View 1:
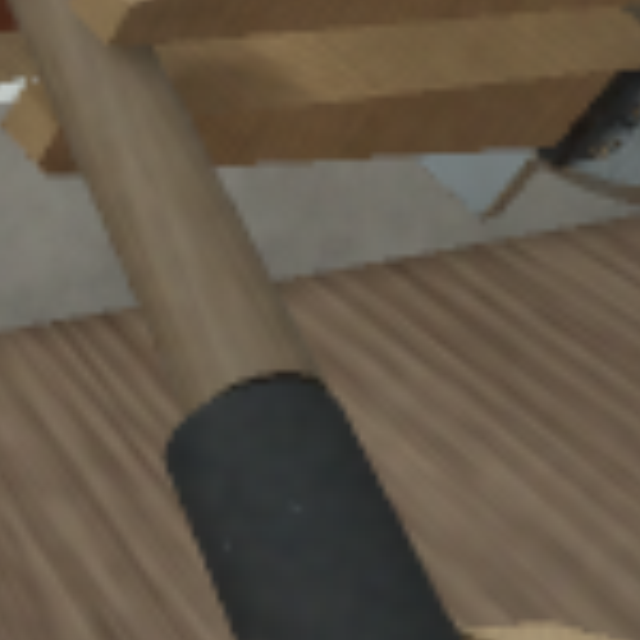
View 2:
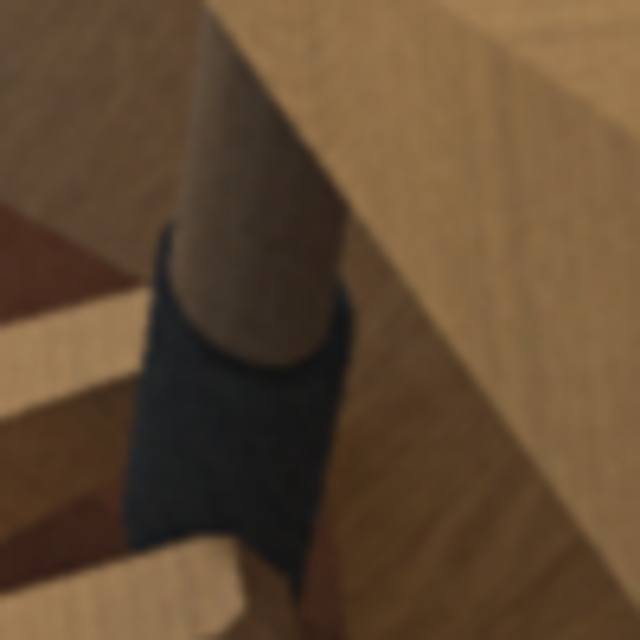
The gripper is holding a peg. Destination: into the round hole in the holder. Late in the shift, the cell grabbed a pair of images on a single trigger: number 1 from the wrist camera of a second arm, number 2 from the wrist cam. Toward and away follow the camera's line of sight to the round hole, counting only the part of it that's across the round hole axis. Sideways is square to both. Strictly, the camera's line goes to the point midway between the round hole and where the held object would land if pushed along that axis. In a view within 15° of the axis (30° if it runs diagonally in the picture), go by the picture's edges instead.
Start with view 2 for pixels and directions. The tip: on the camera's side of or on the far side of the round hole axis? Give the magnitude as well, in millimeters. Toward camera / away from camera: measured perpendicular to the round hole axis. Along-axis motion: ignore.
Camera's side, 1.4 mm

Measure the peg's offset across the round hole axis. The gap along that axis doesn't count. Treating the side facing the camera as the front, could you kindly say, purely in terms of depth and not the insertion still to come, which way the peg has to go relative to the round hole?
Toward the back
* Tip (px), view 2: [248, 289]
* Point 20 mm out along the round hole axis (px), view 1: [175, 268]
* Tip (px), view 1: [262, 416]
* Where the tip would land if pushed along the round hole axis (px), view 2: [245, 303]
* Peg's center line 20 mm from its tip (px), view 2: [276, 117]
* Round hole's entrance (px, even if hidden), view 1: [253, 439]
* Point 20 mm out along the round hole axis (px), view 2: [282, 121]

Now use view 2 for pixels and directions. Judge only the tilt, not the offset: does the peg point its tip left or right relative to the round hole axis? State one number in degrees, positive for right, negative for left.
0
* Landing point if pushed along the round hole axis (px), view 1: [269, 432]
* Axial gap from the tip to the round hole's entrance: 1.7 mm
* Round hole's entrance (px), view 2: [253, 290]
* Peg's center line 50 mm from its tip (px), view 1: [90, 49]
